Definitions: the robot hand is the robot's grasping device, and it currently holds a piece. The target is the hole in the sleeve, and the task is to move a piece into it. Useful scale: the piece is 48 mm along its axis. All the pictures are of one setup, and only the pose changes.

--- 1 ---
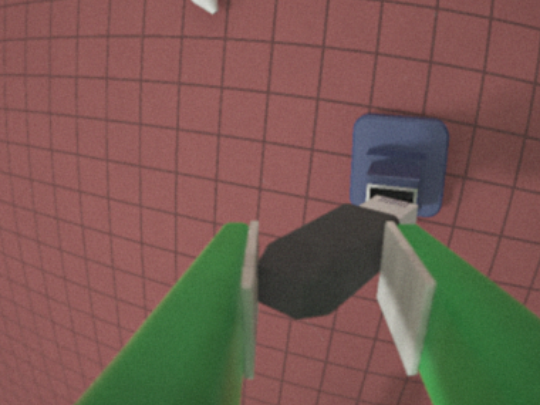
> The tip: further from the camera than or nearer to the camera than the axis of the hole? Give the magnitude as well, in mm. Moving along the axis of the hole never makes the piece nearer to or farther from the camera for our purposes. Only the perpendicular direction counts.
0 mm
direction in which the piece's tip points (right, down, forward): [0.64, -0.27, 0.72]

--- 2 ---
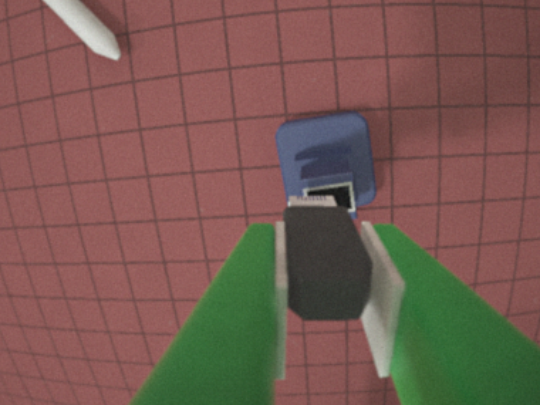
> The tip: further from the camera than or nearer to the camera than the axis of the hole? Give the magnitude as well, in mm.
1 mm nearer
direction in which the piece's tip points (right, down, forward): [0.01, -0.31, 0.95]

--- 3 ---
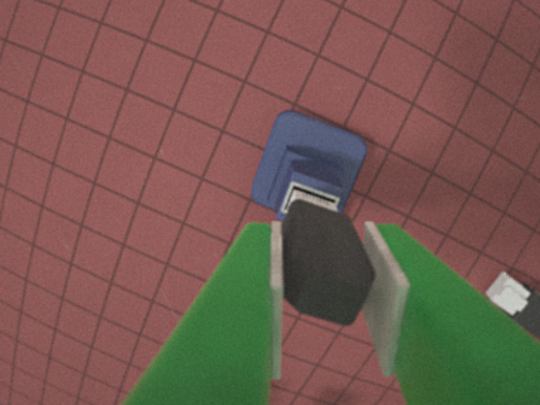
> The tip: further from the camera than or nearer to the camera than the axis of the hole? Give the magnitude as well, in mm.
0 mm
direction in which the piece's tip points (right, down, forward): [0.01, -0.31, 0.95]

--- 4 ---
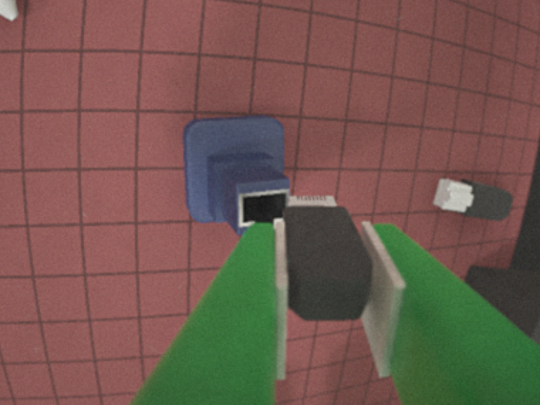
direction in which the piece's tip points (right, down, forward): [0.01, -0.31, 0.95]

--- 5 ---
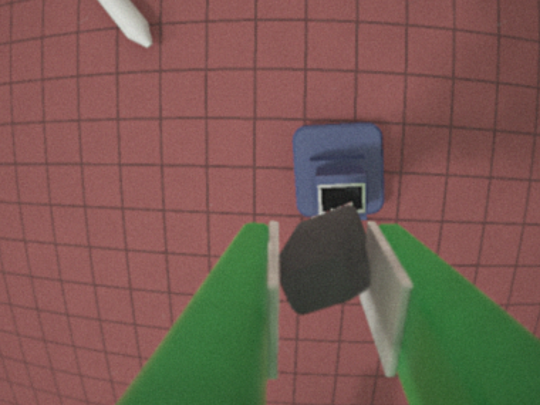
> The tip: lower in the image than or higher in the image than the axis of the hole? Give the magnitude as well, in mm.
3 mm lower
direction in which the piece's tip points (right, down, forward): [0.20, -0.18, 0.96]

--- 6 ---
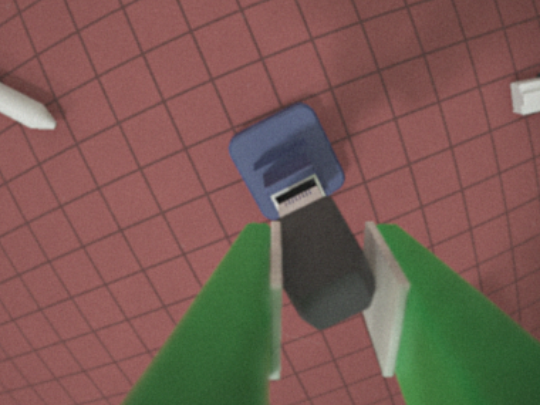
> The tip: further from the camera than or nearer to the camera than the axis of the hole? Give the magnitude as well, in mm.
0 mm
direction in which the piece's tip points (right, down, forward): [-0.05, -0.32, 0.95]
